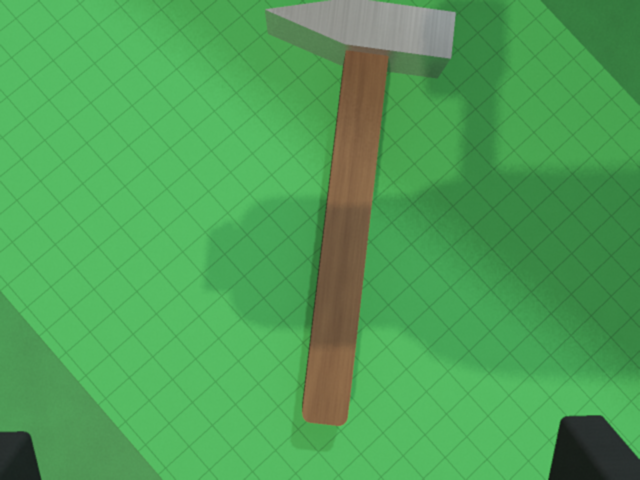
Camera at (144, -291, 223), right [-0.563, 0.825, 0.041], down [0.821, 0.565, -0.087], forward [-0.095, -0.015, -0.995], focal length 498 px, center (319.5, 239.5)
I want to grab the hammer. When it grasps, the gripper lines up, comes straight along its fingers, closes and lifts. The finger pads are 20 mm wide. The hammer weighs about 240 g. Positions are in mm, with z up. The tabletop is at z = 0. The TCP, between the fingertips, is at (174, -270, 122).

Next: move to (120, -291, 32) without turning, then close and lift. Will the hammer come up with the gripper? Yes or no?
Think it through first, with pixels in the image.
Open fingertips: (204, 233) and (462, 230)
Their height above the table: 32 mm
Way in: clear.
Between the pads: nothing. They close 14 mm short of it.
Answer: No
